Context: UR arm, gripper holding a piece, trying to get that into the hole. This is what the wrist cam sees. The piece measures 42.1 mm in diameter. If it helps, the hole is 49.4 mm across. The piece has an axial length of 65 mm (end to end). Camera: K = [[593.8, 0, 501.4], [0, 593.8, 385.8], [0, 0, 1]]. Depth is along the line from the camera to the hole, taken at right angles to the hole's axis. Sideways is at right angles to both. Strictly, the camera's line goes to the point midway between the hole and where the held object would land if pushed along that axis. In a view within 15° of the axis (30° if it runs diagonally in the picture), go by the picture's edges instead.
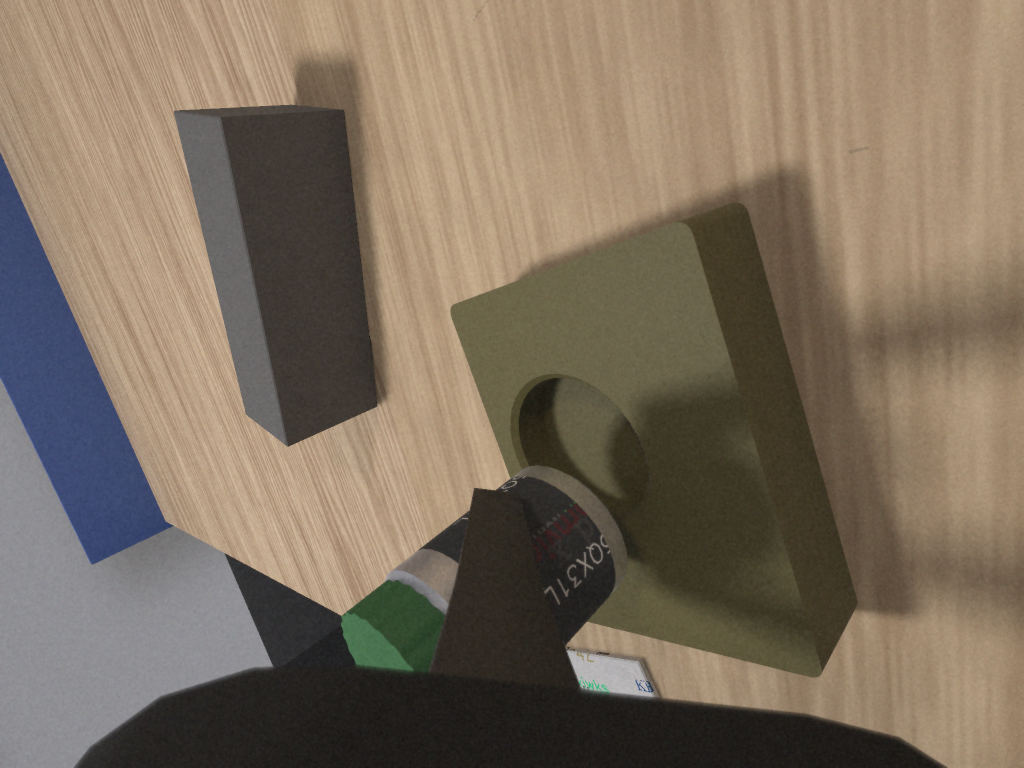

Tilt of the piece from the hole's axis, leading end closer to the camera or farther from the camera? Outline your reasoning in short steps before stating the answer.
Leading end at (569, 525)
50 mm back along its center line: (442, 642)
If it were straight, that would be at (440, 629)
The difference has a component of 5.3 px farther from the camera
At about 1.7 px/mm, that's 5.3 / 1.7 = 3.1 mm
Its rear end leans asin(3.1 / 50) = 4° that way, so its leading end points closer to the camera
Answer: closer
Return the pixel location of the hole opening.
(573, 454)
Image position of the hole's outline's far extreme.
(536, 485)
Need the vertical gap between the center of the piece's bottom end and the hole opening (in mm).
15.4
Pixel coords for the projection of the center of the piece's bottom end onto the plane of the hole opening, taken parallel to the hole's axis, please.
(600, 500)
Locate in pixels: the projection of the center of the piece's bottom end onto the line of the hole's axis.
(541, 477)
